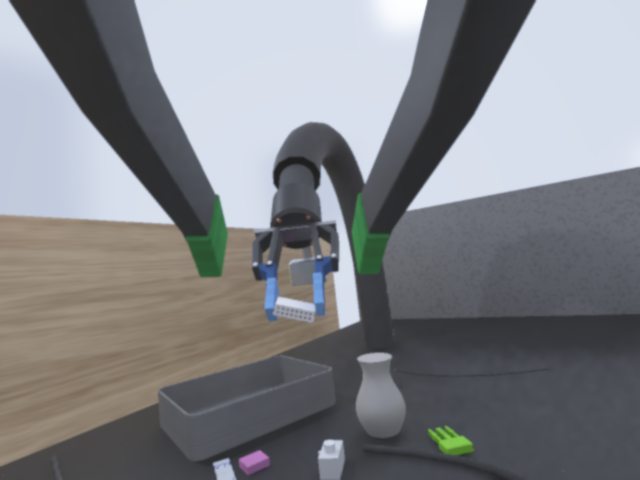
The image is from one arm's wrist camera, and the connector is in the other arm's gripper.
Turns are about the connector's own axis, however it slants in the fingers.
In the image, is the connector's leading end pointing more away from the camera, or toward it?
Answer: Toward
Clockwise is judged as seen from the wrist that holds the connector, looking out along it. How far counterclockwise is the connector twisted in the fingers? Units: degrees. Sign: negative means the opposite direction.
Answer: 18
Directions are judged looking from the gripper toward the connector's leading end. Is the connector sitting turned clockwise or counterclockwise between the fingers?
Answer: Counterclockwise
